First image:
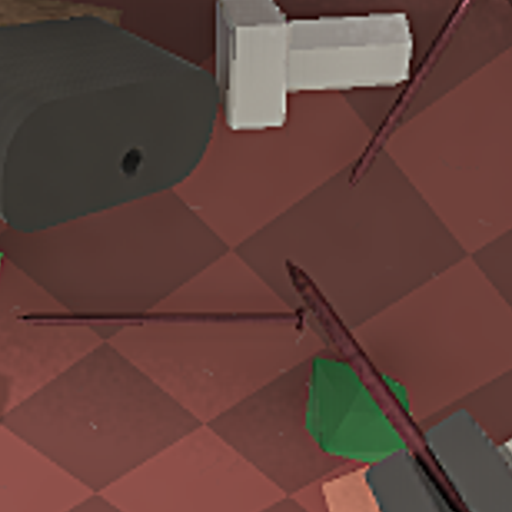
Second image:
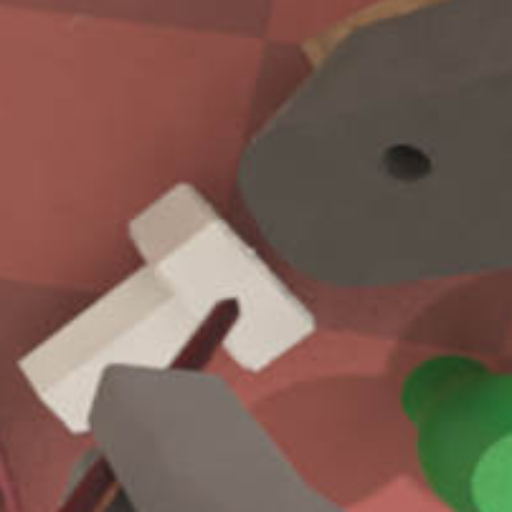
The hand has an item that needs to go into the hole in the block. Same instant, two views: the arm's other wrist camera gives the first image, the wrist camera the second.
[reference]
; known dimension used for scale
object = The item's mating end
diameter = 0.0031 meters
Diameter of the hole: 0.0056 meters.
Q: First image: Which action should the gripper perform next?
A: Tilt the item's rear end 19 deg up in the image and 9 deg away from the camera, pivoting on its leading end. Shift the item 6.3 mm towards the camera. Then push it straight in.

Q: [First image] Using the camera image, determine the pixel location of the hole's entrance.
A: (133, 162)

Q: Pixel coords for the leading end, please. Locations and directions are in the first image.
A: (286, 260)

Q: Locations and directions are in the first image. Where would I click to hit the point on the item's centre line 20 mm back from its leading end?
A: (348, 347)

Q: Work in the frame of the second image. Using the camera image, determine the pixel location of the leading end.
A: (236, 298)

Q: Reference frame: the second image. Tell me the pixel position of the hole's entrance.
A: (404, 165)

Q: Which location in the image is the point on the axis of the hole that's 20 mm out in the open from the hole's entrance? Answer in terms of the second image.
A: (344, 248)

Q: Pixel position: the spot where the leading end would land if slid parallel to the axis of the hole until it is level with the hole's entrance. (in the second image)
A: (352, 148)

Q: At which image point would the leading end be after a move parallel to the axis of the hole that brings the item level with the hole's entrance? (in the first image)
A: (147, 174)

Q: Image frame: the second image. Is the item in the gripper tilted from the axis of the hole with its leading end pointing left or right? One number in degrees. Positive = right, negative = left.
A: -1
